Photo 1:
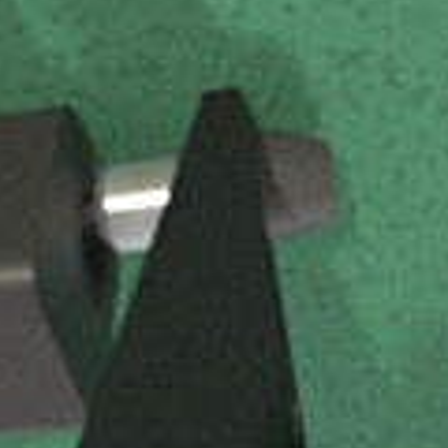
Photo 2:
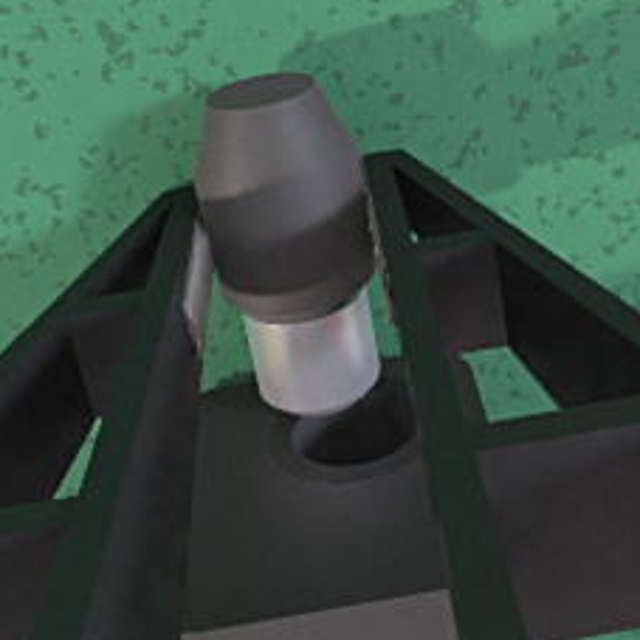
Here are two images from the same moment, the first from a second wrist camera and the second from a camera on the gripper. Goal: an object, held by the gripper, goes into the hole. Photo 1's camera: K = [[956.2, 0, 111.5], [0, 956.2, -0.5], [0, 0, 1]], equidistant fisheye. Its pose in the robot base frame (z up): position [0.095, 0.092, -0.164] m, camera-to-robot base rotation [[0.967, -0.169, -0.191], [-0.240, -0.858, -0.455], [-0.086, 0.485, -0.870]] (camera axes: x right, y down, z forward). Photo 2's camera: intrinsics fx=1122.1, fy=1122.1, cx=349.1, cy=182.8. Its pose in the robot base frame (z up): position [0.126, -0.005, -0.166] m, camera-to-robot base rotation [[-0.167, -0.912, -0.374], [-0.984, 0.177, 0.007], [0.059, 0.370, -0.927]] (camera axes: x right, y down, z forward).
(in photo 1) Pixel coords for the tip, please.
[103, 210]
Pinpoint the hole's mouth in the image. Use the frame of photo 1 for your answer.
[94, 249]
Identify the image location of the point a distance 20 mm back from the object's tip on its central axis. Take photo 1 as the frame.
[238, 192]
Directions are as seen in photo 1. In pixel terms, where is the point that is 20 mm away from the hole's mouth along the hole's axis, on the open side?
[231, 232]
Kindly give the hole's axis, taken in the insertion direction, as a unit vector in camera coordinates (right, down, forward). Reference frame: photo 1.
[-0.97, 0.17, 0.19]
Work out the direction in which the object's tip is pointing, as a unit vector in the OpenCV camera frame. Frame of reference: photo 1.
[-0.97, 0.17, 0.19]
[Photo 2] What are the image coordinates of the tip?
[323, 391]
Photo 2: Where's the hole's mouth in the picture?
[355, 426]
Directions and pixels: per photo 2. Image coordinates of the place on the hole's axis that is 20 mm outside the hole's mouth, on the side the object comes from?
[321, 253]
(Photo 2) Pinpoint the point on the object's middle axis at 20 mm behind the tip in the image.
[287, 222]
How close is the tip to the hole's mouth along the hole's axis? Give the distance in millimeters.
1.6 mm
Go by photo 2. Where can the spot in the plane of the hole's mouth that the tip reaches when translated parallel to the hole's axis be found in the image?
[325, 404]
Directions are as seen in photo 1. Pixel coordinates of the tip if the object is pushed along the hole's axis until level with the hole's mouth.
[92, 211]
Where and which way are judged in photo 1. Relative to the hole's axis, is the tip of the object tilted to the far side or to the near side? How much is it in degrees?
0 degrees
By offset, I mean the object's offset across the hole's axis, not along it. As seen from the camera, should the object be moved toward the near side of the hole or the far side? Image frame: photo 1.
near
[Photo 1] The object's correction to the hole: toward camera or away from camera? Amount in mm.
Toward camera, 1.9 mm.
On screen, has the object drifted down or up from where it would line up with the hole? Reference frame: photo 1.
Up
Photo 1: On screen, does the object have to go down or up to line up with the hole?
Down
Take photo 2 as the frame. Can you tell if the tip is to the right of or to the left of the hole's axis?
Left
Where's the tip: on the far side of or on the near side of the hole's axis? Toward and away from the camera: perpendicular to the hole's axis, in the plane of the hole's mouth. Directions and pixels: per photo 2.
Far side
